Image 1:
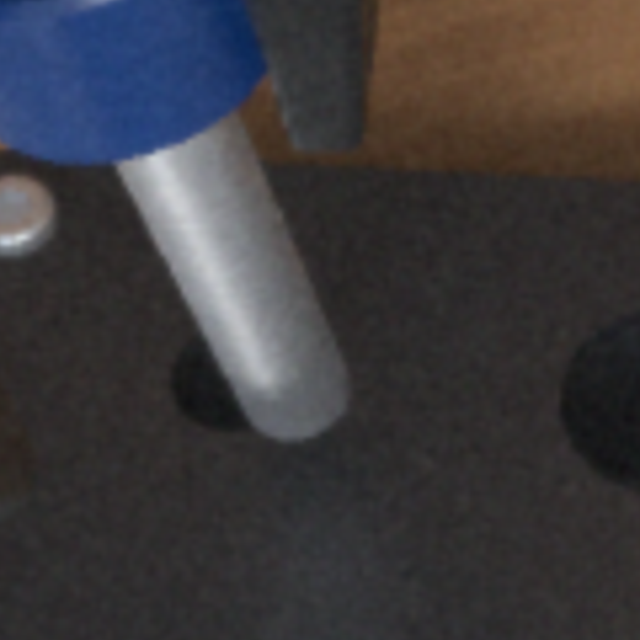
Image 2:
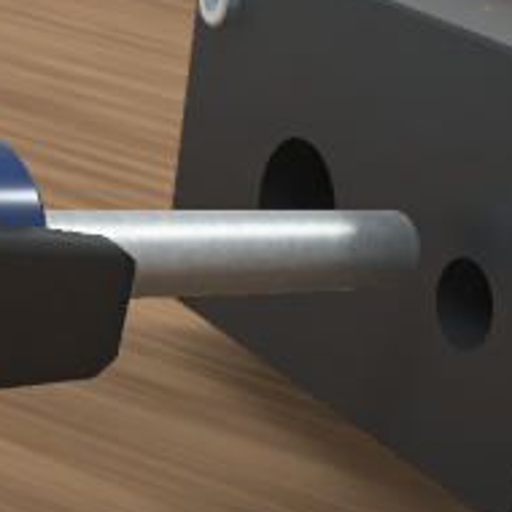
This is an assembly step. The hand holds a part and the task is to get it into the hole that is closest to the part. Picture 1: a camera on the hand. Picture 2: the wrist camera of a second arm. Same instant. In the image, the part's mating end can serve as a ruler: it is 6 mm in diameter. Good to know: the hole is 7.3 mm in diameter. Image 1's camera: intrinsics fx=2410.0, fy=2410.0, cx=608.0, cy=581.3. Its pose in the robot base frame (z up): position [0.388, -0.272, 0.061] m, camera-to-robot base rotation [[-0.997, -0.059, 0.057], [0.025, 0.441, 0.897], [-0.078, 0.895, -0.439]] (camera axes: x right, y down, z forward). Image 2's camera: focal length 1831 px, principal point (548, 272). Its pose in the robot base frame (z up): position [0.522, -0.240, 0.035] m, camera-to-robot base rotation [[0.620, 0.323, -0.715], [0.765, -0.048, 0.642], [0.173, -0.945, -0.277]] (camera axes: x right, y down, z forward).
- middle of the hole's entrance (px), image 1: (234, 376)
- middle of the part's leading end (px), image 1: (297, 393)
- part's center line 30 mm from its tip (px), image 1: (144, 70)
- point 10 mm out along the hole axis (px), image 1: (203, 278)
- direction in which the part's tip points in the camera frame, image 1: [0.10, 0.40, 0.91]
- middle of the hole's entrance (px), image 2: (463, 304)
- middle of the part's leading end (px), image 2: (396, 249)
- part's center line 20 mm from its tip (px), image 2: (176, 253)
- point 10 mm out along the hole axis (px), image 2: (356, 312)
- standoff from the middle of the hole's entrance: 3.7 mm
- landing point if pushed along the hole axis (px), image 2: (435, 247)
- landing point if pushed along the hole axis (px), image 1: (307, 427)
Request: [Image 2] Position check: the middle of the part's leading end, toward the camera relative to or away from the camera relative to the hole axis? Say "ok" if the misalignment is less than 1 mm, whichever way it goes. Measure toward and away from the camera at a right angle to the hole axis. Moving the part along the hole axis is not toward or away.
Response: away
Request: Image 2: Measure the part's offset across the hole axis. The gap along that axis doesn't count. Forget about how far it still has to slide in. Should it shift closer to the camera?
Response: Yes
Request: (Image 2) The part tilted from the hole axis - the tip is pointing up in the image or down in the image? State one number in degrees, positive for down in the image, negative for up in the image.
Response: 1.2
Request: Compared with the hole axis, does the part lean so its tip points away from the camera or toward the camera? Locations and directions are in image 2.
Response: away
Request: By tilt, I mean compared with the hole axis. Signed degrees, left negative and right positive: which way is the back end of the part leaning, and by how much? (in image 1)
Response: -5.1°
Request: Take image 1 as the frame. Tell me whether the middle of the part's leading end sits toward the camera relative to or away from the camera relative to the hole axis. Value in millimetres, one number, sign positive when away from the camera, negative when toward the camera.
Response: -4.6
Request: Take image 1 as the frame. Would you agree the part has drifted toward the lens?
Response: Yes
